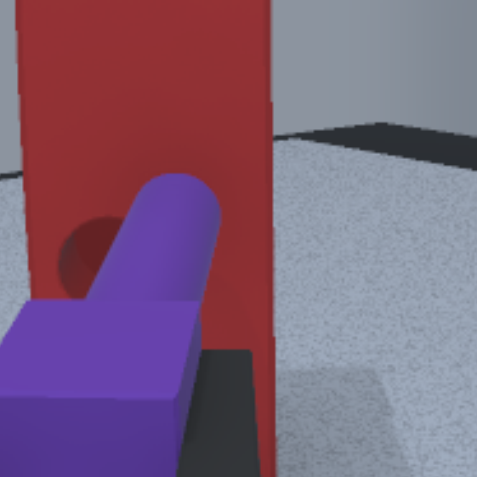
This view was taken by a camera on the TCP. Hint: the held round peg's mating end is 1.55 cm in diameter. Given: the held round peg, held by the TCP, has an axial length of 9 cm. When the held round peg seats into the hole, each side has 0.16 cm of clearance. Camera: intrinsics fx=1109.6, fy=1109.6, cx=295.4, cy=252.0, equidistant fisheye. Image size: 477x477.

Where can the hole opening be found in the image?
(109, 269)
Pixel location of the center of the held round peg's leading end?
(177, 213)
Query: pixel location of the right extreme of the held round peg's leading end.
(213, 213)
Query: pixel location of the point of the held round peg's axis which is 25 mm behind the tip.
(159, 262)
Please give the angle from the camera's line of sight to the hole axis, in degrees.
16
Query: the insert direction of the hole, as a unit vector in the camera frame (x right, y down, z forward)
[-0.08, -0.25, 0.97]
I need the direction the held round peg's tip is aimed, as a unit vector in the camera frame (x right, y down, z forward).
[0.01, -0.33, 0.94]
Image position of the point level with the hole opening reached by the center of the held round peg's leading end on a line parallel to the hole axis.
(177, 210)
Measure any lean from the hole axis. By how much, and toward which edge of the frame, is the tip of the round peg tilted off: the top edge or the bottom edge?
5° toward the top edge
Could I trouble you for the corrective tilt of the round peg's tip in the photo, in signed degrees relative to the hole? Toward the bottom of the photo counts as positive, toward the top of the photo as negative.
+5°
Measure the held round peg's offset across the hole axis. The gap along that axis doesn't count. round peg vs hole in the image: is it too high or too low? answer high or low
high
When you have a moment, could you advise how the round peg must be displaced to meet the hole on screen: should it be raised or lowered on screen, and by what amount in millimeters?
Lowered, 11 mm
